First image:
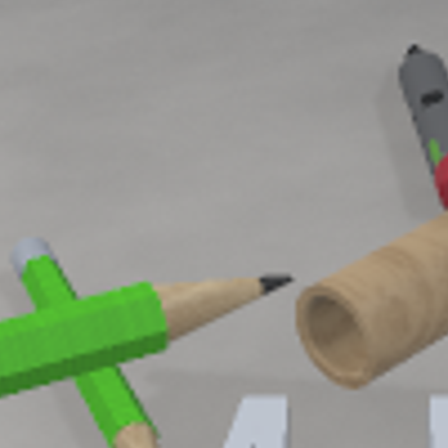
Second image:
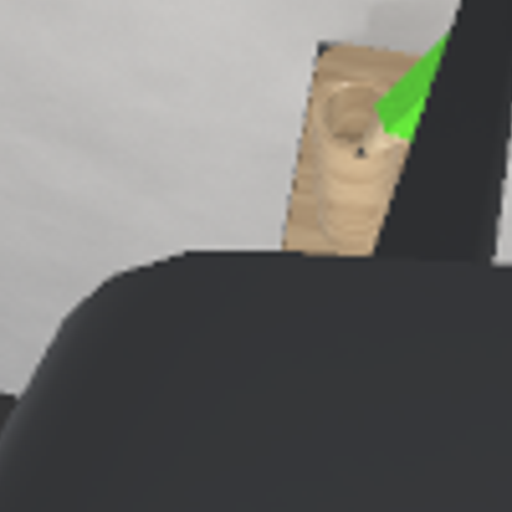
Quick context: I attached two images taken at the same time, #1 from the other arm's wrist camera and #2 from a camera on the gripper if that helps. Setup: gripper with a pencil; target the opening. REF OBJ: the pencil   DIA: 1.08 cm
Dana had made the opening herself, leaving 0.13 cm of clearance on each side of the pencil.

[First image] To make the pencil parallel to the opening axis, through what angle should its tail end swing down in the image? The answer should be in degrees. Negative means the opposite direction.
13
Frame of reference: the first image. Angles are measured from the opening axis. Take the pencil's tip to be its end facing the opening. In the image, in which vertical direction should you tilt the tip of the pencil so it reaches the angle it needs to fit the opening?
Up
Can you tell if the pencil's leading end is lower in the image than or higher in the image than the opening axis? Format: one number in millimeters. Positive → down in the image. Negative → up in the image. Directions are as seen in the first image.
-11.3
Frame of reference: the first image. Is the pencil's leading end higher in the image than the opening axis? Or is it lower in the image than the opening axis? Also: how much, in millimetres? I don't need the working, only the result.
Higher, 11.3 mm
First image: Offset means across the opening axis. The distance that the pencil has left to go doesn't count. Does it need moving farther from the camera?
Yes.
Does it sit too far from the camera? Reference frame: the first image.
No.
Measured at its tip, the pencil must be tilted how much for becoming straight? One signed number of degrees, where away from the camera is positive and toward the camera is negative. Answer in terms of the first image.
+17°
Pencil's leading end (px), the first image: (291, 278)
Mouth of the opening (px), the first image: (334, 337)
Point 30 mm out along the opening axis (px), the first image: (190, 421)
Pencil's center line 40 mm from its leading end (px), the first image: (40, 348)
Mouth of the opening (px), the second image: (357, 111)
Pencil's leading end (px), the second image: (358, 155)
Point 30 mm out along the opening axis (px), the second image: (359, 33)
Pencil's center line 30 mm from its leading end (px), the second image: (421, 96)
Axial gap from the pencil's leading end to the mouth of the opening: 5.6 mm
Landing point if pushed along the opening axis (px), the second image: (357, 167)
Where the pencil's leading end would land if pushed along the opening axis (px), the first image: (317, 264)
